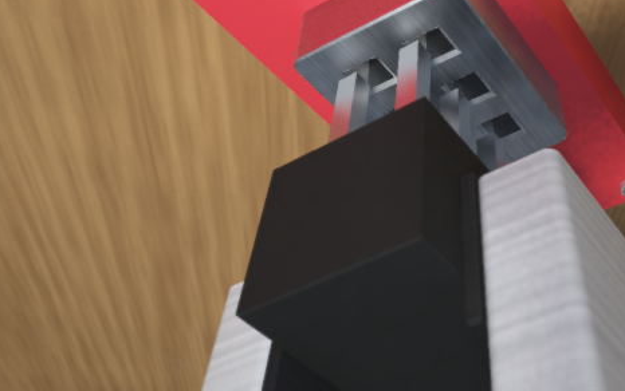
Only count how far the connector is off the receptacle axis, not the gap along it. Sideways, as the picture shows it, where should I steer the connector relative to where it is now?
Further right

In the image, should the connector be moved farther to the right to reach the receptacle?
Yes

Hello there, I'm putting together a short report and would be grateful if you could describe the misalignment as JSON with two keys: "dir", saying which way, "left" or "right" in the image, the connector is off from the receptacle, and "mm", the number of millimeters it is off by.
{"dir": "left", "mm": 2.5}

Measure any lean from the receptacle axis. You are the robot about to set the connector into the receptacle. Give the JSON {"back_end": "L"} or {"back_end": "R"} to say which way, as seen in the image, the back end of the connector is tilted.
{"back_end": "L"}

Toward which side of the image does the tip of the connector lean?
Right

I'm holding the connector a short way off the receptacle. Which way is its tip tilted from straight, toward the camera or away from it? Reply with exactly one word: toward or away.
away

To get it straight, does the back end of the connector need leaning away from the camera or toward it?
Away from the camera

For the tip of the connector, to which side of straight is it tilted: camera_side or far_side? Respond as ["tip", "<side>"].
["tip", "far_side"]
